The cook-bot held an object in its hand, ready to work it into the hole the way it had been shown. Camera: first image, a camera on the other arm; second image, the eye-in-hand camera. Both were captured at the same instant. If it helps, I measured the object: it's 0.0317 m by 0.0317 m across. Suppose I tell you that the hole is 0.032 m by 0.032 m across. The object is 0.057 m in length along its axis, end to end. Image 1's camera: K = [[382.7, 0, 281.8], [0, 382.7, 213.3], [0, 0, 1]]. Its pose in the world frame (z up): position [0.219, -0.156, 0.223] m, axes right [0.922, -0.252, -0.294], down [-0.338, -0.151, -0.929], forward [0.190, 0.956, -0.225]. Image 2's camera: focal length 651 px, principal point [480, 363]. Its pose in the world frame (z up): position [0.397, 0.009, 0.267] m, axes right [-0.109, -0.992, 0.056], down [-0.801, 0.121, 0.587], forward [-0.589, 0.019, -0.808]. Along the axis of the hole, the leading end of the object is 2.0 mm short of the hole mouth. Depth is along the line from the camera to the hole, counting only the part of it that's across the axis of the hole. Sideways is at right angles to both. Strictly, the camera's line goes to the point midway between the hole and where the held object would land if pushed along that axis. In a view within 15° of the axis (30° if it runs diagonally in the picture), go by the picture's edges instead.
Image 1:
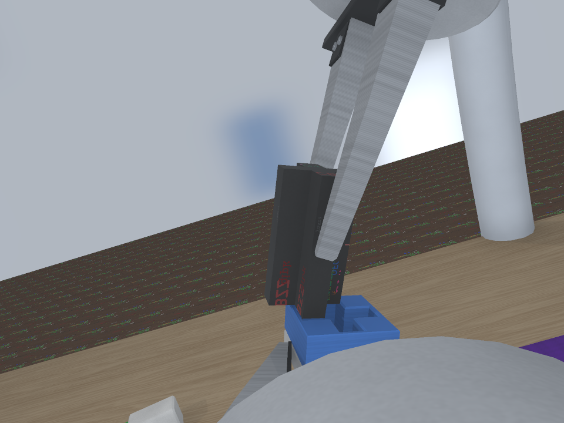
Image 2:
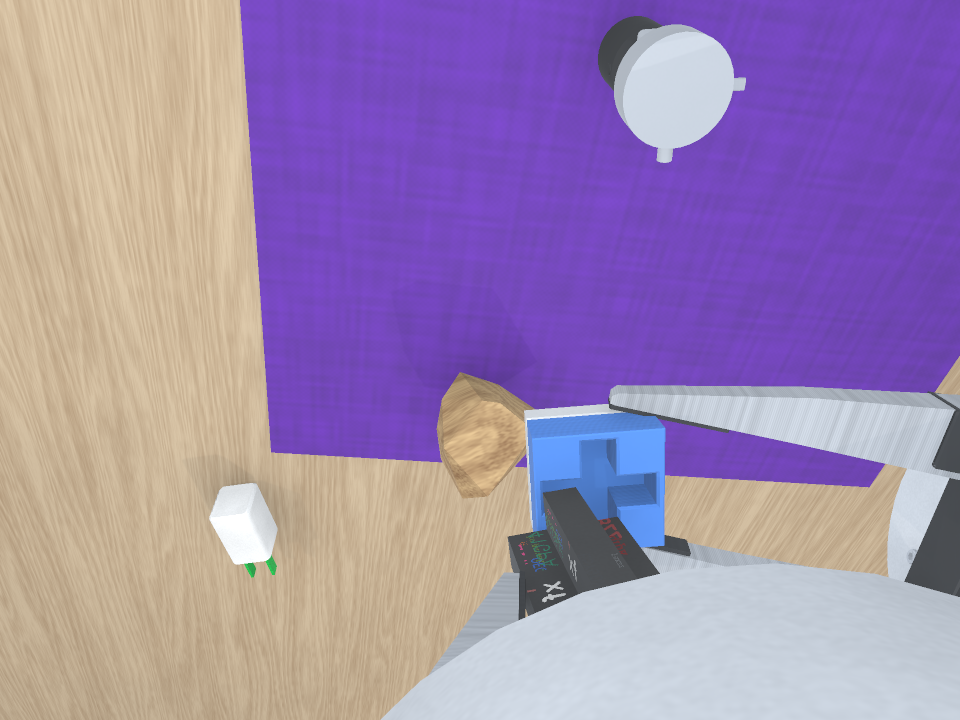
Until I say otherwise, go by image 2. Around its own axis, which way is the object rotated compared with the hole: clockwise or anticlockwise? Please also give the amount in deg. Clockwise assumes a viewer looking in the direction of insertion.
Anticlockwise, 3°
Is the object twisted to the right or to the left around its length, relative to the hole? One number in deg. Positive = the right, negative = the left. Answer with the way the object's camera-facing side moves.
-3
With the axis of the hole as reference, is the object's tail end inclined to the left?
No
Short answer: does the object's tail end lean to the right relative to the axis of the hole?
Yes
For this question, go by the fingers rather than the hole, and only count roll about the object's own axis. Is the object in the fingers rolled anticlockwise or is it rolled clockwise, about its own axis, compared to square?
Anticlockwise
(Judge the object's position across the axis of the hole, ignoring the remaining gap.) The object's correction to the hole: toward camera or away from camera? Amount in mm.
Toward camera, 9 mm.
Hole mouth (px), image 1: [338, 312]
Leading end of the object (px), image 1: [302, 299]
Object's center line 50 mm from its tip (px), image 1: [317, 186]
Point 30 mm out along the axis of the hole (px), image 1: [342, 242]
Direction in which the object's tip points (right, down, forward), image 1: [-0.11, 0.96, 0.25]
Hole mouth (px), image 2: [600, 494]
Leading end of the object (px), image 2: [564, 541]
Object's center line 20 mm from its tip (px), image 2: [584, 580]
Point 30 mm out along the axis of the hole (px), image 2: [627, 554]
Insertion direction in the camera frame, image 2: [-0.03, -0.28, 0.96]
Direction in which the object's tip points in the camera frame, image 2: [-0.13, -0.22, 0.97]
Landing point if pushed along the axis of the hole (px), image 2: [563, 537]
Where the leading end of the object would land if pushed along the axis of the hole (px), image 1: [301, 303]
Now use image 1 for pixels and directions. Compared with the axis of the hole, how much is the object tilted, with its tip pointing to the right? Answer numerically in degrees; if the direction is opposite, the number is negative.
-4
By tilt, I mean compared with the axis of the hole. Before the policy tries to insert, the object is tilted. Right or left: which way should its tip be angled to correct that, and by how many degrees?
Right, 4 degrees
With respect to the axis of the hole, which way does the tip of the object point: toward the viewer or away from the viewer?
Away
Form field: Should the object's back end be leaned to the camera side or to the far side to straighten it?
The back end should be leaned 5° to the far side.
